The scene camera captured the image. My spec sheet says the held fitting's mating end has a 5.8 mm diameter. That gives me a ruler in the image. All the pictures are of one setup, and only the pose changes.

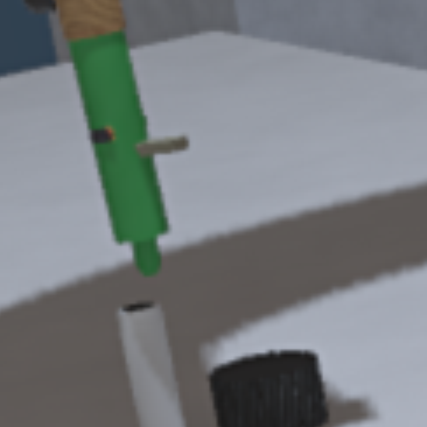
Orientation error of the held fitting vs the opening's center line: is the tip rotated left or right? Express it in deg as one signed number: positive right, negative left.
+2
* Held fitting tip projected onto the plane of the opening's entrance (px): x=157, y=307
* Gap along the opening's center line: 7.3 mm

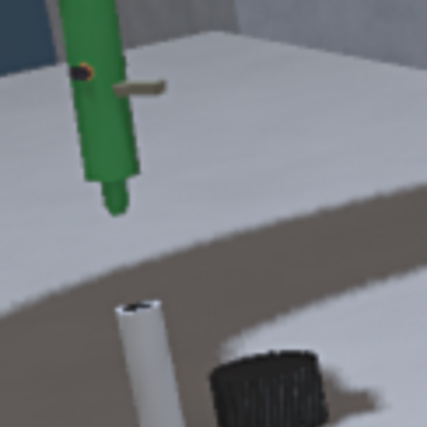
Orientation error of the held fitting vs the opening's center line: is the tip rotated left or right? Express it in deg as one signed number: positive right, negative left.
-3
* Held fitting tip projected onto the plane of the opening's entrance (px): x=136, y=302
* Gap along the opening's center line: 19.8 mm

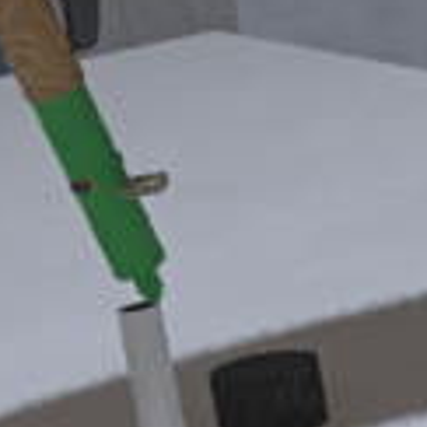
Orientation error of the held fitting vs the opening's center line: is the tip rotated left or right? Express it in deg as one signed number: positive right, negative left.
+13
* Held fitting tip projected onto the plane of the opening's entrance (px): x=156, y=302
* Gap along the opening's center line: 0.8 mm

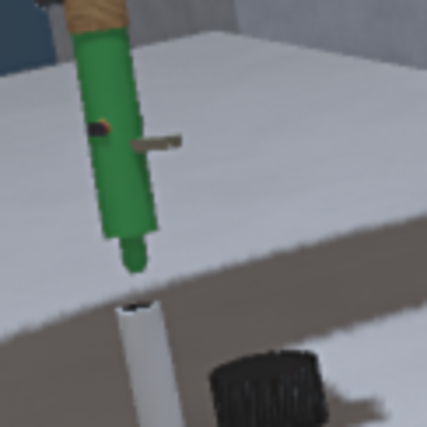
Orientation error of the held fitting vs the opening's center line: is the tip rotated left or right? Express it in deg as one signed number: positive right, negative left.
-2
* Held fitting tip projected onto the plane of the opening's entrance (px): x=143, y=304
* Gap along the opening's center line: 7.2 mm

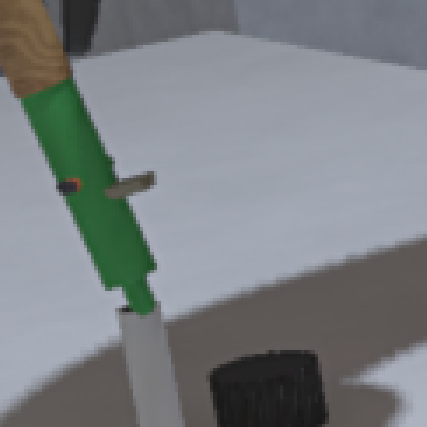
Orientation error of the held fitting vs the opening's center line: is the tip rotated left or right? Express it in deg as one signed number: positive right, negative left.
+13
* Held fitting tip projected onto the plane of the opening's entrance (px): x=148, y=320
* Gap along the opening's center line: 1.6 mm

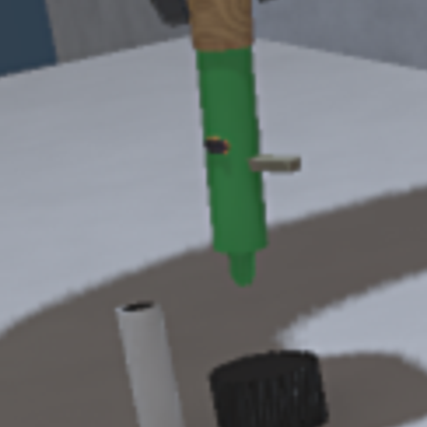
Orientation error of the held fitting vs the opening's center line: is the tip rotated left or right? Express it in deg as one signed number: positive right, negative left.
-5
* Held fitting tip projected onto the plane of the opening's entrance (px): x=244, y=285
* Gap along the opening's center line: 0.3 mm

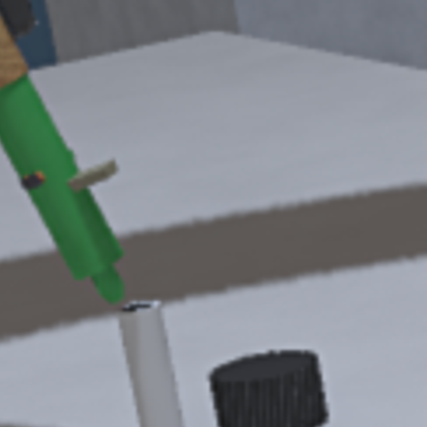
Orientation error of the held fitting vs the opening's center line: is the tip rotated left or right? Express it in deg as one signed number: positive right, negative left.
+17
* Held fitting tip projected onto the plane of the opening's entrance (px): x=120, y=312
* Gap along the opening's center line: 2.7 mm

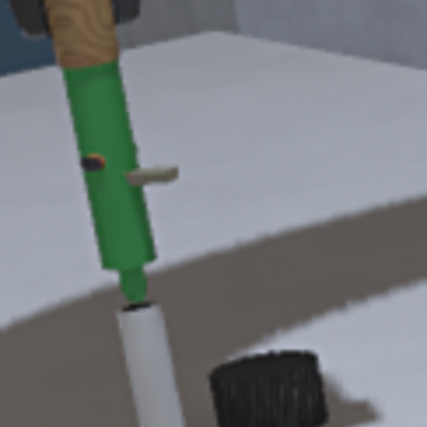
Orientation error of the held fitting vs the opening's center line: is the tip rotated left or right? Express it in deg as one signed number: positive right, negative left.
0
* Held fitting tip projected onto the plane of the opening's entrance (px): x=138, y=306
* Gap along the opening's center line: 1.4 mm
